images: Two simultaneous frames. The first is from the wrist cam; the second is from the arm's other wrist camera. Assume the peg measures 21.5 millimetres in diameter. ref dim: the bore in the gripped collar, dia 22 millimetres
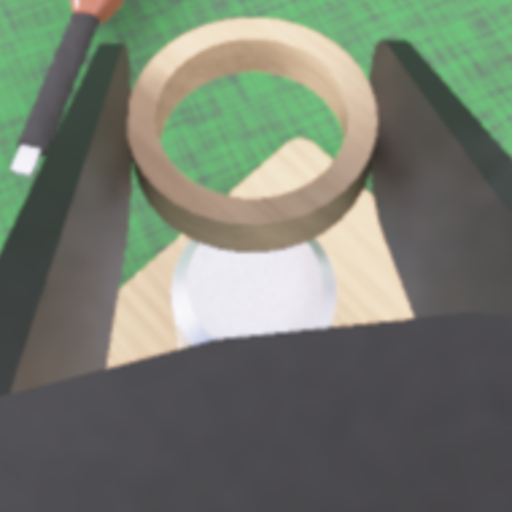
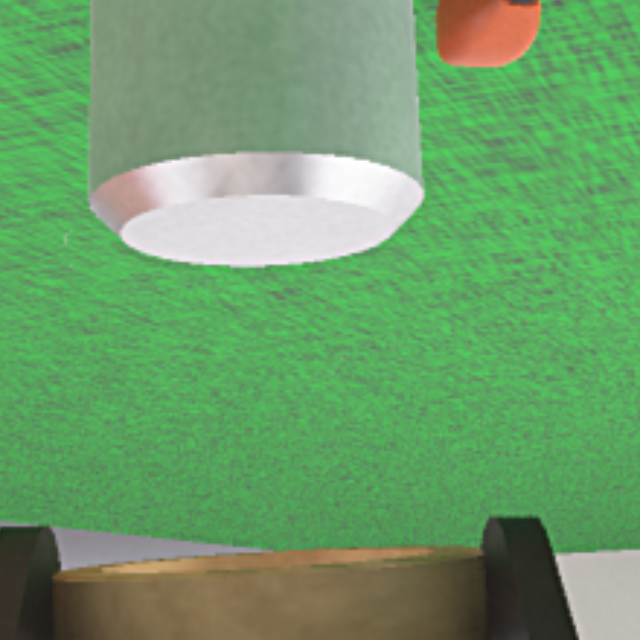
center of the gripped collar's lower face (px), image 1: [252, 145]
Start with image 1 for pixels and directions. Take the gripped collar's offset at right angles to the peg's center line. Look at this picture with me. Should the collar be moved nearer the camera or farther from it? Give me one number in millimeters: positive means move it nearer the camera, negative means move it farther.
+9 mm
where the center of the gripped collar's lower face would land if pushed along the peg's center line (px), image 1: [250, 217]
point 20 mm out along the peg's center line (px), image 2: [265, 551]
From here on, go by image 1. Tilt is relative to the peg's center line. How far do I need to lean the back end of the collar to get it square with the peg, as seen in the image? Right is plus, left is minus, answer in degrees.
2°
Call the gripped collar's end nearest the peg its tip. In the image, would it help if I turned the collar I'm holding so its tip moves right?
No
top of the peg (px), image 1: [254, 281]
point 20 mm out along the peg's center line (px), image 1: [257, 215]
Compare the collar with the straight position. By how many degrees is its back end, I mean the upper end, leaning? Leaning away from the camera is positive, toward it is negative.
+5°
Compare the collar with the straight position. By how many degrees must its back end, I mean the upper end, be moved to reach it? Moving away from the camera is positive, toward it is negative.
-5°
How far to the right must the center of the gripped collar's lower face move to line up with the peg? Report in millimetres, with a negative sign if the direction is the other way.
1
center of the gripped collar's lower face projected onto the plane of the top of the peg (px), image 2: [262, 266]
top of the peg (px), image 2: [258, 233]
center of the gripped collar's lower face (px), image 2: [269, 559]
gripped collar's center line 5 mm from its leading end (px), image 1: [251, 121]
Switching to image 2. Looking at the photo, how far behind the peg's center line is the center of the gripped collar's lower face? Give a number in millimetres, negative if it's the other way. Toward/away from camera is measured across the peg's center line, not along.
9
